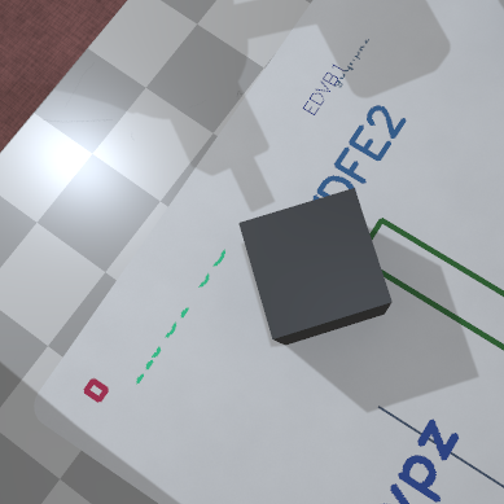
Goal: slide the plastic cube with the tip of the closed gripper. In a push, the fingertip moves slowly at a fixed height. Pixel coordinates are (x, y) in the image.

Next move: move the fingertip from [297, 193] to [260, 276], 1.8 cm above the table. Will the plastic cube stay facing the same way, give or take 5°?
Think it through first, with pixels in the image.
In the image, it goes mostly down.
The center of mass is at [317, 272].
The push's line passes left of the center of mass.
Pushing down, left of the center of mass, turns it counterclockwise.
Answer: No
